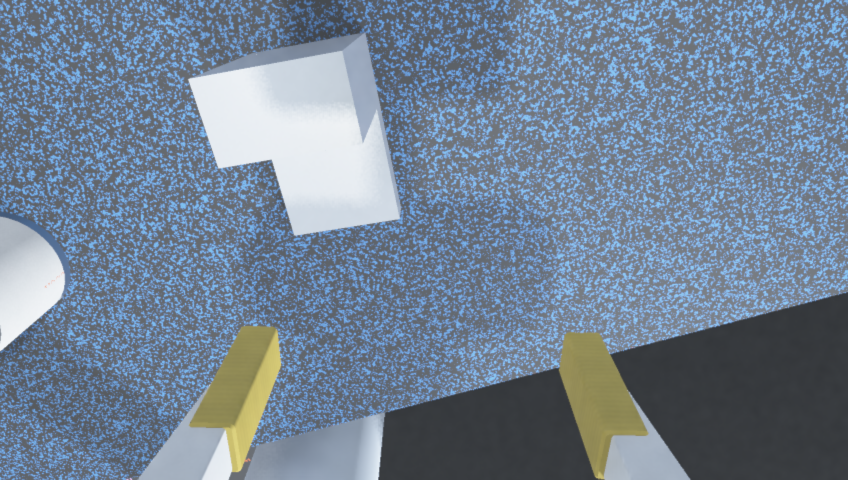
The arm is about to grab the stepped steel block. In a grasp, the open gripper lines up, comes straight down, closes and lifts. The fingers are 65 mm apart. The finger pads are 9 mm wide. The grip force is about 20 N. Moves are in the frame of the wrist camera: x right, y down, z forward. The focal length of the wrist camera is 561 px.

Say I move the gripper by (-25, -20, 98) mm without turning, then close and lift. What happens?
The fingers miss it, and close on air.

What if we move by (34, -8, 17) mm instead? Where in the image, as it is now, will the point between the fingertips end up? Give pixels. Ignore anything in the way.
(552, 306)

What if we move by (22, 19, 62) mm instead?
(486, 369)

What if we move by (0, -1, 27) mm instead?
(421, 326)

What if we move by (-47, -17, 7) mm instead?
(226, 273)

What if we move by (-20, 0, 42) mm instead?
(356, 322)

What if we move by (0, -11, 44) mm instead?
(421, 286)

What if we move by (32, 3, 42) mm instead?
(526, 332)

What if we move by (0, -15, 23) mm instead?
(421, 278)
